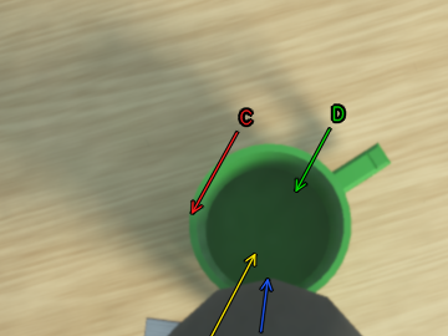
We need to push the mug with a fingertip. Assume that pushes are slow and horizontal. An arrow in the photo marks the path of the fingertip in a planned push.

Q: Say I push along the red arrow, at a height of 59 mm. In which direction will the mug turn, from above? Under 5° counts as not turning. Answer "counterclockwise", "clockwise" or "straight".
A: counterclockwise
